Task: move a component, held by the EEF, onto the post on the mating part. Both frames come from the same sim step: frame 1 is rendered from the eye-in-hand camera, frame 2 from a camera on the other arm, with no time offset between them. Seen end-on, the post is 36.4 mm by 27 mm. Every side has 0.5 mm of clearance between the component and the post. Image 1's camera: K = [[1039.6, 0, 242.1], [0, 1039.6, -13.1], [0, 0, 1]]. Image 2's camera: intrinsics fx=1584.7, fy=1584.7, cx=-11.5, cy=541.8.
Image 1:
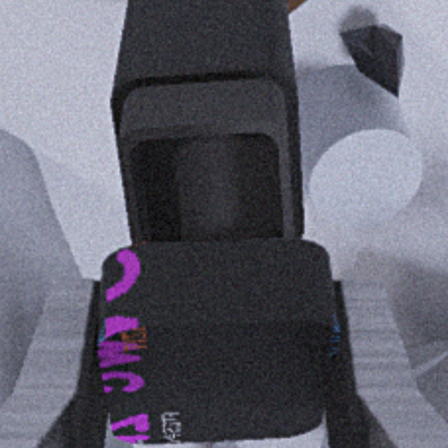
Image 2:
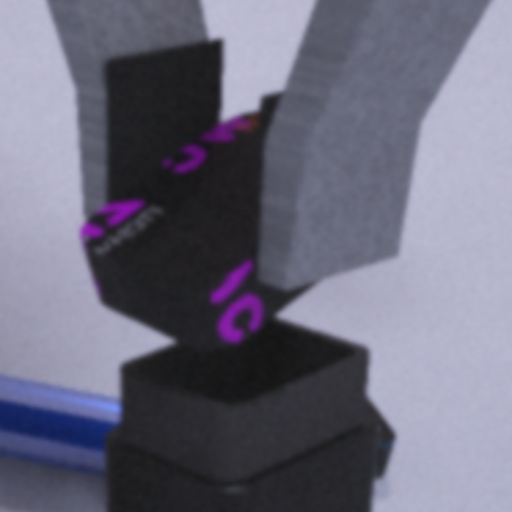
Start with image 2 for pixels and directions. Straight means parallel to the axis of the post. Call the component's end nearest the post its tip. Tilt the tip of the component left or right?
Left
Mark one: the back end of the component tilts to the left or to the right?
left
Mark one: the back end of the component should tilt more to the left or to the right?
right
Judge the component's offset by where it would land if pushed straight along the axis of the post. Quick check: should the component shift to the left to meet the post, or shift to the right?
It should shift to the right.
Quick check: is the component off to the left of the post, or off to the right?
It's off to the left.
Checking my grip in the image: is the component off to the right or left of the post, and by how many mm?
Left, 1.2 mm
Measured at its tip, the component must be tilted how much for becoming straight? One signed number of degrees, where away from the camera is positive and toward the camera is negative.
-16°
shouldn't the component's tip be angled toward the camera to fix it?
yes
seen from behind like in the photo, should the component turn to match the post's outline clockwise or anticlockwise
anticlockwise
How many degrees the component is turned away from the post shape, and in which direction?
5° clockwise
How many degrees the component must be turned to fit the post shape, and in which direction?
5° counterclockwise
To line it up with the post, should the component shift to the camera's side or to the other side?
the other side
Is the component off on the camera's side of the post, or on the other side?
the camera's side
